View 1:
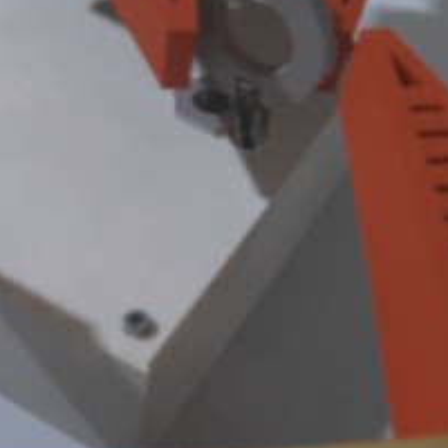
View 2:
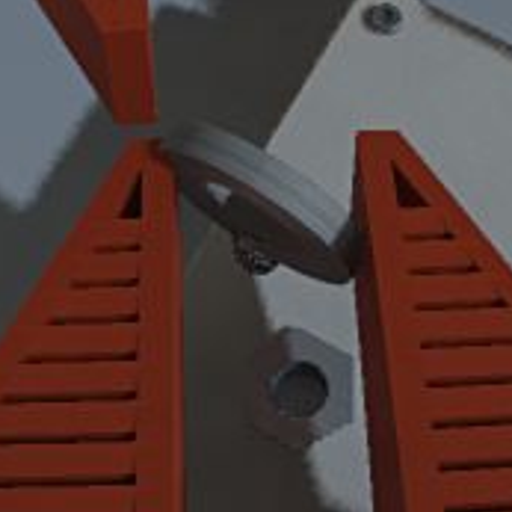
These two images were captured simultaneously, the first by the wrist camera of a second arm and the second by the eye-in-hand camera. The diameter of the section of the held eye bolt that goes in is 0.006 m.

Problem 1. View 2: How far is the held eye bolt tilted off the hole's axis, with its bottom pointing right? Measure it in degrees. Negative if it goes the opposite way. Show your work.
Bottom at (258, 251)
30 mm back along its center line: (261, 176)
If it were straight, that would be at (245, 158)
The difference has a component of 16.6 px right
At about 10.76 px/mm, that's 16.6 / 10.76 = 1.5 mm
Its rear end leans asin(1.5 / 30) = 3° that way, so its bottom points left
Answer: -3
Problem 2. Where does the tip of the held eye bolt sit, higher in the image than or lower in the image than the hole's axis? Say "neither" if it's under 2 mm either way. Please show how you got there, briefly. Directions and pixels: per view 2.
Bottom at (258, 251), hole at (298, 388)
Gap along the axis ≈ 5.0 mm
Pushed straight in, it lands at (259, 263)
Its miss has a component of 125.7 px up in the image
Scale that way ≈ 8.32 px/mm
Offset = 125.7 / 8.32 = 15.1 mm
Answer: Higher
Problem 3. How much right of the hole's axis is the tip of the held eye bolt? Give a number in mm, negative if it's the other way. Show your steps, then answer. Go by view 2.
Bottom at (258, 251), hole at (298, 388)
Gap along the axis ≈ 5.0 mm
Pushed straight in, it lands at (259, 263)
Its miss has a component of 37.6 px left
Scale that way ≈ 8.56 px/mm
Offset = 37.6 / 8.56 = 4.4 mm
Answer: -4.4
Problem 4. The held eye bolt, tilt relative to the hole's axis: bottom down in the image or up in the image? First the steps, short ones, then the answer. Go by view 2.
Bottom at (258, 251)
30 mm back along its center line: (261, 176)
If it were straight, that would be at (245, 158)
The difference has a component of 18.7 px down in the image
At about 10.08 px/mm, that's 18.7 / 10.08 = 1.9 mm
Its rear end leans asin(1.9 / 30) = 4° that way, so its bottom points up in the image
Answer: Up
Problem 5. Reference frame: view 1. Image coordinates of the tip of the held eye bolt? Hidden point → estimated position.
(247, 141)
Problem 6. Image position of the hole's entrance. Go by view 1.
(212, 100)
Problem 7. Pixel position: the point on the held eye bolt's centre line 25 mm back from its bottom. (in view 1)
(262, 4)
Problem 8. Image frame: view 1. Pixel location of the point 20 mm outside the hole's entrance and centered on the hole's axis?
(227, 4)
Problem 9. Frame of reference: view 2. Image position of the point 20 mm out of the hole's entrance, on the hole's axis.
(296, 351)
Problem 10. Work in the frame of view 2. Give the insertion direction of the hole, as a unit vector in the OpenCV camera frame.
[0.06, 0.30, 0.95]
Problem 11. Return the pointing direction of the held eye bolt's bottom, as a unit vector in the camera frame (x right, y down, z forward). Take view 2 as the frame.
[0.01, 0.24, 0.97]
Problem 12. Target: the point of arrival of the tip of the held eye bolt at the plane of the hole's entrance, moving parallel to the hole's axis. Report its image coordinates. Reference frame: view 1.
(242, 164)
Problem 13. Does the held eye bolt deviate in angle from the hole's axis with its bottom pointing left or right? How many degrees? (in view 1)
Right, 3°
